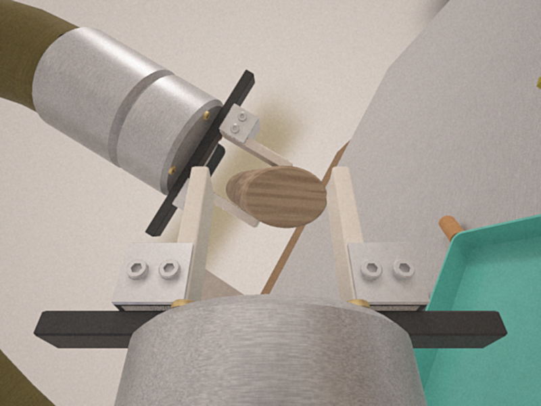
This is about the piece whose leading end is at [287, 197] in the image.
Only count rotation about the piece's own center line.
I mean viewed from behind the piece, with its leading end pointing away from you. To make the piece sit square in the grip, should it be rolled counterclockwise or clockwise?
counterclockwise
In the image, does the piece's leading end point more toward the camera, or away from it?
toward
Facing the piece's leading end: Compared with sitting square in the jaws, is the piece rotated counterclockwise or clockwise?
counterclockwise
